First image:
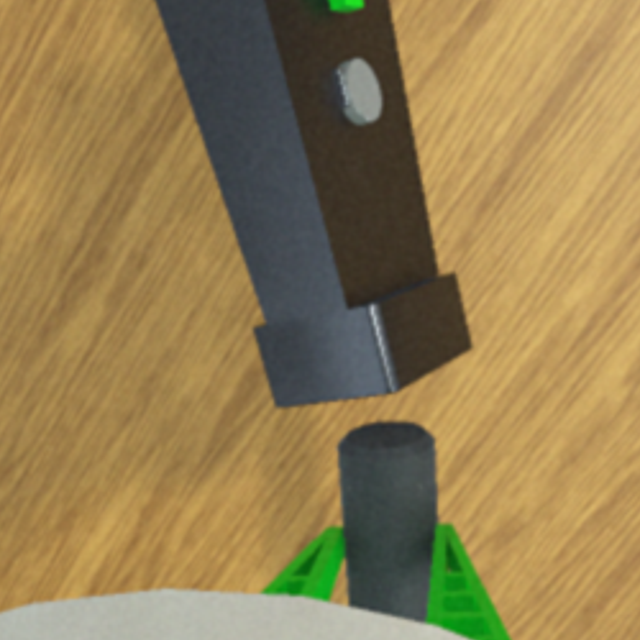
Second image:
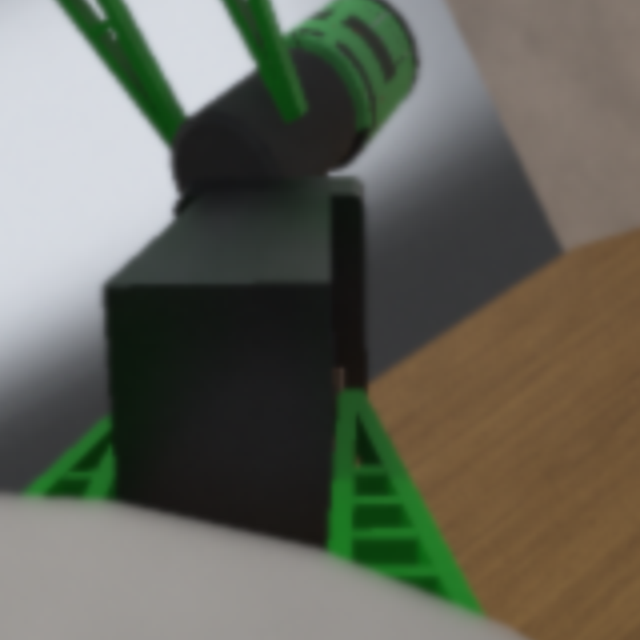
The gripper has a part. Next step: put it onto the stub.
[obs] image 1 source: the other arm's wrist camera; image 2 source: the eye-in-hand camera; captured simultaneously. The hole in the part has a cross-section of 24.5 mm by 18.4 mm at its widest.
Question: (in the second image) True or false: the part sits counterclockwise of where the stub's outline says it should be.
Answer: False.
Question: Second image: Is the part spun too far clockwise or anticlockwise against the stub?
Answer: clockwise
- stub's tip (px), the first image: (386, 434)
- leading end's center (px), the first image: (378, 377)
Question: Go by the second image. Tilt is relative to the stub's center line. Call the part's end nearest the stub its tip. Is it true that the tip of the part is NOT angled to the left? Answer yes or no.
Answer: no
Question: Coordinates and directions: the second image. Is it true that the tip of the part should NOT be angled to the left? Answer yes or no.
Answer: yes
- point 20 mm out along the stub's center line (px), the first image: (379, 319)
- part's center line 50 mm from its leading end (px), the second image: (254, 379)
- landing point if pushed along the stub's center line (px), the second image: (288, 271)
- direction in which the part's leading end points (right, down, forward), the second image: [-0.01, -0.28, 0.96]
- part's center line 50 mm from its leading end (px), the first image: (307, 101)
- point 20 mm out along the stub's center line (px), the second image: (189, 218)
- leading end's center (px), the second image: (278, 284)
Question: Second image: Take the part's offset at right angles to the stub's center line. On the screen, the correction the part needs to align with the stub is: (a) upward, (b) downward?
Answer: (a) upward
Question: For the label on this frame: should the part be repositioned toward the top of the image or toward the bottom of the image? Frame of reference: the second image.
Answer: Top
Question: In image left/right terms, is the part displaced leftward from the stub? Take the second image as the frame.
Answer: No
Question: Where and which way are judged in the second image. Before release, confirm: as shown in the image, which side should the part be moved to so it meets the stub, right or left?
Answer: Left
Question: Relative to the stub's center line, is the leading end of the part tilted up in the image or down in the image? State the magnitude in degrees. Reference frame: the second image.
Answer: down, 5 degrees
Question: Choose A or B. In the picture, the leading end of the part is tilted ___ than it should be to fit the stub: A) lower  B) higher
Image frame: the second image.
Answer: A
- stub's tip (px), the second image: (225, 184)
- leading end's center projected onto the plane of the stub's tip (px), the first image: (380, 413)
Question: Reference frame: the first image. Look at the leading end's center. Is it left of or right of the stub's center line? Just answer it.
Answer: left
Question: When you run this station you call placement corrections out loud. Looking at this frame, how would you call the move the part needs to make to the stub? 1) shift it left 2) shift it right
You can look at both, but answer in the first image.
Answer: 2
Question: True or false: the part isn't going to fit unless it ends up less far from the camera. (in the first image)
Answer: True
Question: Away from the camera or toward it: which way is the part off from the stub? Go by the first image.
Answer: away
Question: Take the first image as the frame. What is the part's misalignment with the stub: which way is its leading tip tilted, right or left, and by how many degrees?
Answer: Right, 11 degrees
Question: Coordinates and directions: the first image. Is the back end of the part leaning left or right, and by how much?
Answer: Left, 11°
